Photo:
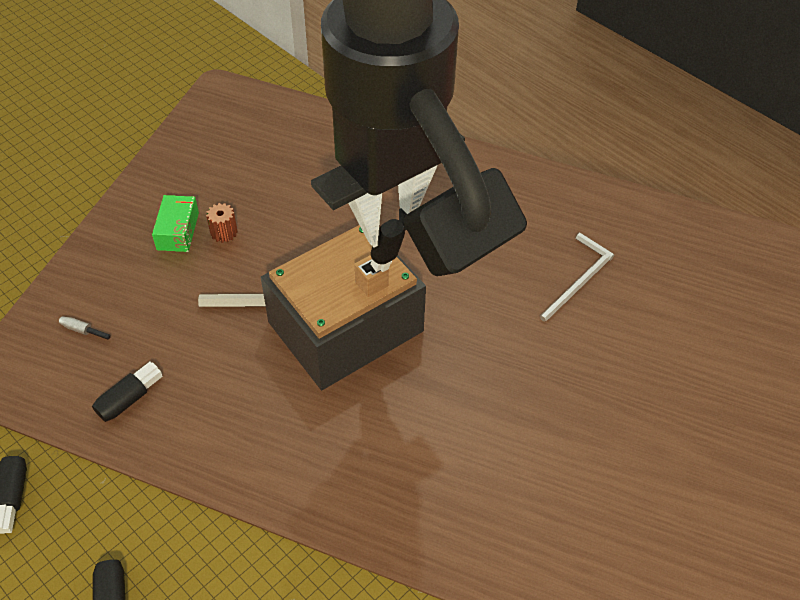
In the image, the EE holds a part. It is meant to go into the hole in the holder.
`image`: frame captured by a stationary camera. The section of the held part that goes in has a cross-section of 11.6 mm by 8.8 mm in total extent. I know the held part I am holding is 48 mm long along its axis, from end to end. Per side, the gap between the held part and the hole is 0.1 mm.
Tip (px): (380, 264)
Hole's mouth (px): (371, 266)
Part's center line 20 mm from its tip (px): (385, 249)
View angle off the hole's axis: 39 deg
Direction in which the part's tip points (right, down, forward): [-0.15, 0.41, 0.90]
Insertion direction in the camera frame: [0.00, 0.61, 0.79]
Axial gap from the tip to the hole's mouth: 3 mm
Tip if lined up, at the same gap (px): (371, 263)
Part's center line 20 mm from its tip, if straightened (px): (380, 243)
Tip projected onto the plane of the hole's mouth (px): (380, 266)
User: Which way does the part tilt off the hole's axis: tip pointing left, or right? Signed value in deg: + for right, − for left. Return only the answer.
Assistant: -8
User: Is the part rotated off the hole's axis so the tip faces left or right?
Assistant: Left
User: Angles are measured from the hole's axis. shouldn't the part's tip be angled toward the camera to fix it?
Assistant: yes
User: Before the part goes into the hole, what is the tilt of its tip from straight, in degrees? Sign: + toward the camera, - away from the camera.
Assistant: -13°
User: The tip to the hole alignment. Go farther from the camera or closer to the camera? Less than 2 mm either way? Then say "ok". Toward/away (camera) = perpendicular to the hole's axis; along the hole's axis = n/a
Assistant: ok
